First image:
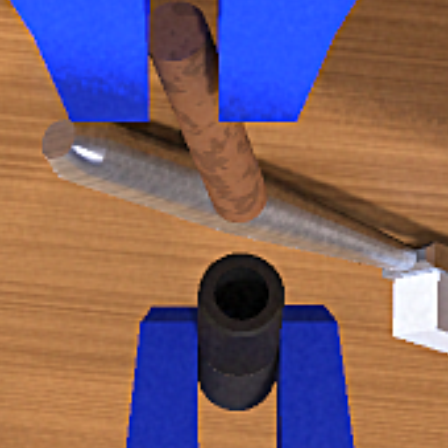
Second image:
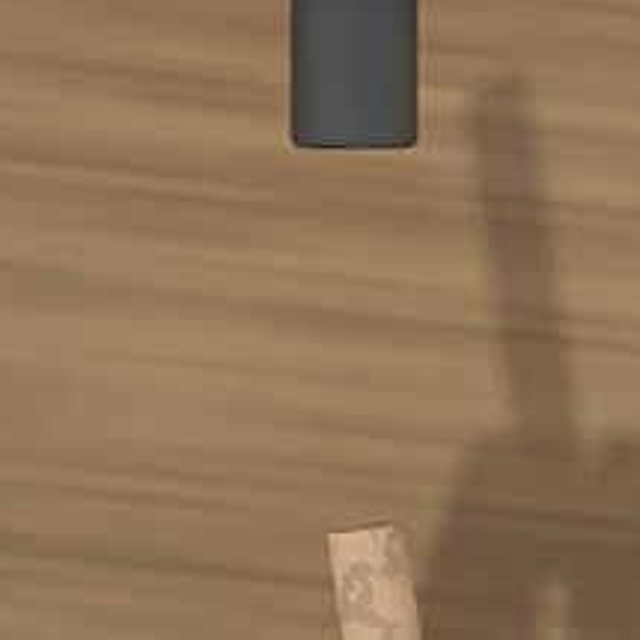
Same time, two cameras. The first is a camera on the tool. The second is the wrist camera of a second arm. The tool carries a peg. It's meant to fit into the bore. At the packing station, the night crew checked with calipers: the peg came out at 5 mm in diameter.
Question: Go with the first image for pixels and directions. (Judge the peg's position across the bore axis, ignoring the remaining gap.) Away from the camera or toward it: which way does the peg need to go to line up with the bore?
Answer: toward
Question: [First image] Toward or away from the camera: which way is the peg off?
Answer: Away from the camera
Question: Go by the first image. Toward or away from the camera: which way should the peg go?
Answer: Toward the camera
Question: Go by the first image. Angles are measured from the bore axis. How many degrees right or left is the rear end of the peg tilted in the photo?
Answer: 9.2° left.
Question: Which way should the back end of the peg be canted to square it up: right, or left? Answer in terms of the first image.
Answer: It should be canted right.
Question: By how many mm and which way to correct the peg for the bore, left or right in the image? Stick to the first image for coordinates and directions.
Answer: 0.7 mm right
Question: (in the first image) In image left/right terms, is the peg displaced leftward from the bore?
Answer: Yes
